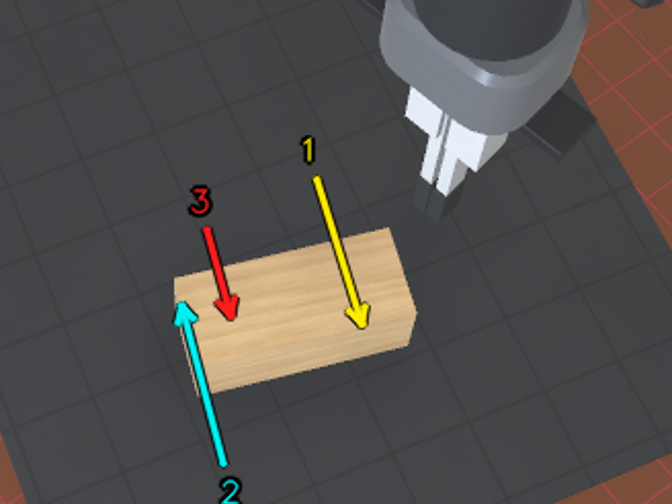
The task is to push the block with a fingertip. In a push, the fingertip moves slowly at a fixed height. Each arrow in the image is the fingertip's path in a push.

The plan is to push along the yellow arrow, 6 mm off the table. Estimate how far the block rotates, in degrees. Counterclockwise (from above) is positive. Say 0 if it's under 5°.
-36
